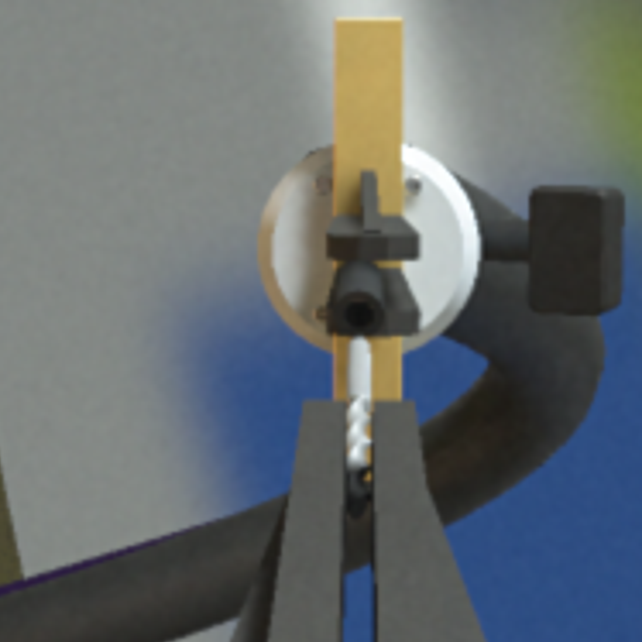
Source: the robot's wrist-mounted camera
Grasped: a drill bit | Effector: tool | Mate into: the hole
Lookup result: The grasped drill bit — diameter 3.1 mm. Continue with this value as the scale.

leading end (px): (358, 347)
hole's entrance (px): (358, 315)
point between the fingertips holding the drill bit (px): (358, 449)
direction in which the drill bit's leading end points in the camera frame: [0.00, -0.39, 0.92]
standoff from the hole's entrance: 13.7 mm
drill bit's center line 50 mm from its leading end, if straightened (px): (358, 482)
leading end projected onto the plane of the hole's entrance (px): (359, 322)
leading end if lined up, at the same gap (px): (358, 340)
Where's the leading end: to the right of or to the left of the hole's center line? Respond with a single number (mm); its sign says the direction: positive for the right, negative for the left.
0.0
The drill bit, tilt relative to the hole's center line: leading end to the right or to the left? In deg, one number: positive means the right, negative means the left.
0
